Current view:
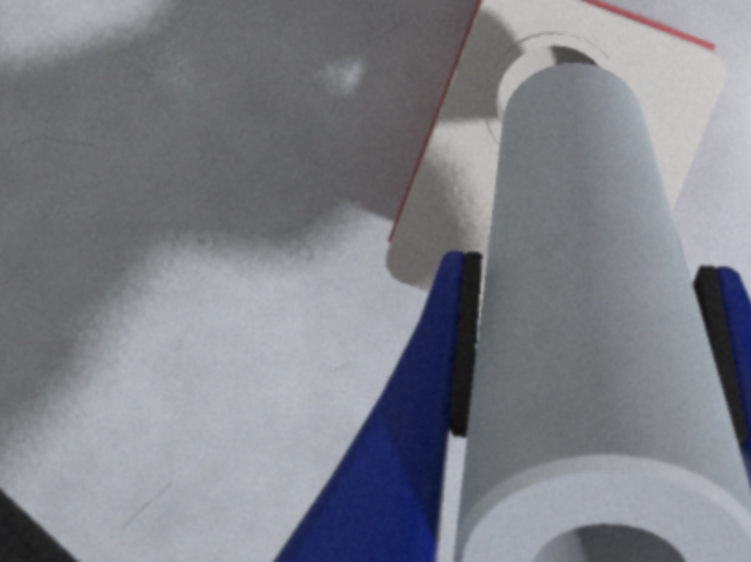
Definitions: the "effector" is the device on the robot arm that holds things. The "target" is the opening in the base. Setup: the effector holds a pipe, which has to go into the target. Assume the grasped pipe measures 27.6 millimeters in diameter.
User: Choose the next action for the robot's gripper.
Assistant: Tilt the pipe's rear end 16° toward the top of the picture, pivoting on its tip. Shift the pipe 1.7 mm to the left and 1.3 mm toward the bottom of the picture. Then guide it straight in.
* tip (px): [573, 128]
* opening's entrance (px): [554, 103]
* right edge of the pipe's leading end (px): [644, 129]
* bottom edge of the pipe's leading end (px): [571, 189]
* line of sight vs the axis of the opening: 10°

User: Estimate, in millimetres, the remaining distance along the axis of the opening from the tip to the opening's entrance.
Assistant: Hard to tell when looking along the axis: probably 25 to 44 mm. A look from the side would settle it.
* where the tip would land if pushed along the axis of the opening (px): [561, 98]
